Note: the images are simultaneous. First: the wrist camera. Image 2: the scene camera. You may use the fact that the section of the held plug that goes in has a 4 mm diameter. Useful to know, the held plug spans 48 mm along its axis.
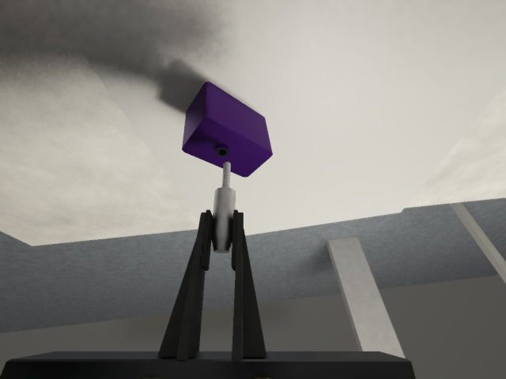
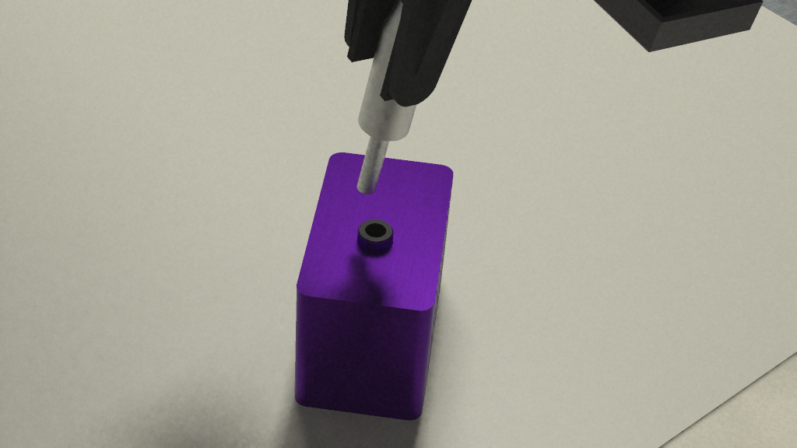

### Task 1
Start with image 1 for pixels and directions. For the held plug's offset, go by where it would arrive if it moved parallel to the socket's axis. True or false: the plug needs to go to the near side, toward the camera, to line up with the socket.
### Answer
False
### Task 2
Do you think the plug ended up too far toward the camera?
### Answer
Yes
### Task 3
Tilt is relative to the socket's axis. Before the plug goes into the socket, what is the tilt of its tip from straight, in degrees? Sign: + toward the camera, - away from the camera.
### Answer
+7°
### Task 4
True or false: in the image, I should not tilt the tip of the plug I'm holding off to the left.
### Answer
False
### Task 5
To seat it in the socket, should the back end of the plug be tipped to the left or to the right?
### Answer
right
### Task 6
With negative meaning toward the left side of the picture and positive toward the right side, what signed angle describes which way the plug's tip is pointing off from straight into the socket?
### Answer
+5°
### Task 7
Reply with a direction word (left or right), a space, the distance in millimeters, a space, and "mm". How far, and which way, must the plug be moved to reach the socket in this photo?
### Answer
left 2.5 mm
